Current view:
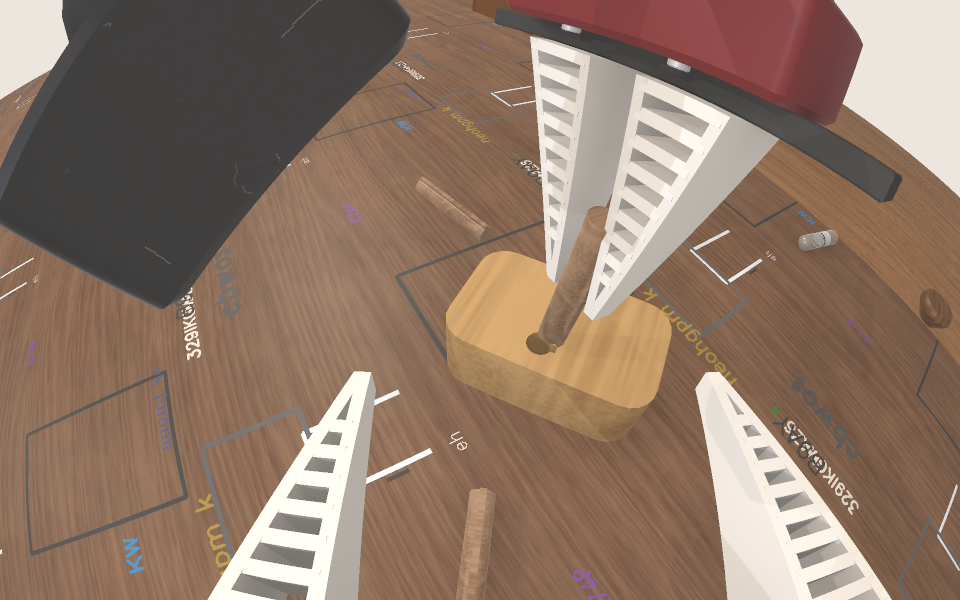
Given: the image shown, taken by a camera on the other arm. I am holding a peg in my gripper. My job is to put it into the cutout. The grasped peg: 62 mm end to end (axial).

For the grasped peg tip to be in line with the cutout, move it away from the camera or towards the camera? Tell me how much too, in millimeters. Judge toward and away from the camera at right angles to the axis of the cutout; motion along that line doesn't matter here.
towards, 1.5 mm
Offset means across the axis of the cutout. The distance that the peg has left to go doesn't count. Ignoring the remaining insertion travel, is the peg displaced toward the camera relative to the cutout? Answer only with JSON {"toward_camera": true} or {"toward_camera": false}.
{"toward_camera": false}
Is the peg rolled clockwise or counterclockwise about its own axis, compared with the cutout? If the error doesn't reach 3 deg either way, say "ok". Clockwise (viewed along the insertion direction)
clockwise
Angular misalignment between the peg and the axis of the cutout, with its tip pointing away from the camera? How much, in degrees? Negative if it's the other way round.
5
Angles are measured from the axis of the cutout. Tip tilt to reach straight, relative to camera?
5° toward the camera.
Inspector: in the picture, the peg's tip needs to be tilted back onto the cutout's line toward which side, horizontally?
Right
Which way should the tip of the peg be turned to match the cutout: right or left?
Right
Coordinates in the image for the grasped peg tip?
(550, 332)
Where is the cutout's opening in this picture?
(539, 343)
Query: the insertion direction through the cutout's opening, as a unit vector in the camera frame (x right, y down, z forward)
[-0.04, 0.64, 0.76]
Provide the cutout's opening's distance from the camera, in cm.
17.3 cm
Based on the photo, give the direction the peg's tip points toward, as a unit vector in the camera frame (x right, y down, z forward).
[-0.10, 0.55, 0.83]
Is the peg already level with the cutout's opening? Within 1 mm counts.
no
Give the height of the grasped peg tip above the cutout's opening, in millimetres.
6.1 mm
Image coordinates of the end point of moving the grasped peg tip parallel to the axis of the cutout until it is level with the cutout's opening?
(548, 342)
